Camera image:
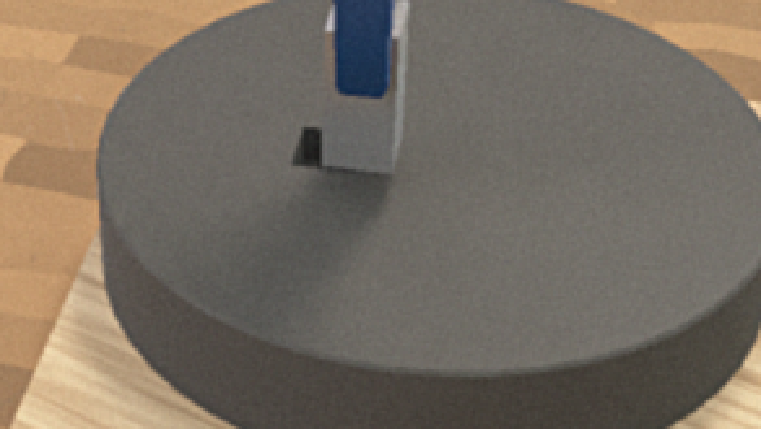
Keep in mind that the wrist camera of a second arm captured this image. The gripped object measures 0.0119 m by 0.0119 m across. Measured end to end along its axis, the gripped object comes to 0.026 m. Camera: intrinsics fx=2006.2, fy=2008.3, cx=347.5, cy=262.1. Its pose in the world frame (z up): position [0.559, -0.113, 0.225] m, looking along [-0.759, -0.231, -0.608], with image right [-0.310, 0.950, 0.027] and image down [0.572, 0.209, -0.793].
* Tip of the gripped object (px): x=362, y=149
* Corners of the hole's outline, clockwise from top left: x=303, y=126, x=372, y=134, x=361, y=173, x=290, y=165
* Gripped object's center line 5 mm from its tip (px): x=363, y=124
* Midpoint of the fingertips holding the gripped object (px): x=370, y=64
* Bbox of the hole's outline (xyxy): [290, 126, 372, 173]
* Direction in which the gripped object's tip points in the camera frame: [-0.03, 0.79, 0.61]
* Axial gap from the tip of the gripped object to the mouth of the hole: 5 mm
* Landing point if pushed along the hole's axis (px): x=361, y=175
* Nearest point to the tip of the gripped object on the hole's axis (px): x=332, y=124
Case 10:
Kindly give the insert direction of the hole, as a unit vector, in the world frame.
[0.00, 0.00, -1.00]
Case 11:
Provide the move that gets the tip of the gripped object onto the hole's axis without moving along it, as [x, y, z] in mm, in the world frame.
[-5.6, -7.2, 0.0]
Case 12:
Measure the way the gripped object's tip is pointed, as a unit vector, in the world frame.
[0.00, 0.00, -1.00]
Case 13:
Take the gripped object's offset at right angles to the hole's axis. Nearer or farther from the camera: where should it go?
farther
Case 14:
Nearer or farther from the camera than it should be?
nearer
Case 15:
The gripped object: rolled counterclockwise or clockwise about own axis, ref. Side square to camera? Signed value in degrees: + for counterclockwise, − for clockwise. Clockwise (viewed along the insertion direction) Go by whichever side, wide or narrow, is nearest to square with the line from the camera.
-8
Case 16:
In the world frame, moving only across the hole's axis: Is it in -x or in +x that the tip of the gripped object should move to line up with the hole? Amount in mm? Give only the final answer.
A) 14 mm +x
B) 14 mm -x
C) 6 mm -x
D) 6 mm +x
C
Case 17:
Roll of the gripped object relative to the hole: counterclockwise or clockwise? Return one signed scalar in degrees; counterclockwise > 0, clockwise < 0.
0
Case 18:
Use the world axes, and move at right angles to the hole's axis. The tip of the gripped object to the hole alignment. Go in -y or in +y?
-y
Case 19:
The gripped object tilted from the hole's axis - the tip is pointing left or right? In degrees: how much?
0°
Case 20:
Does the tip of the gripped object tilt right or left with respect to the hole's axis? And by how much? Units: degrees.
0°
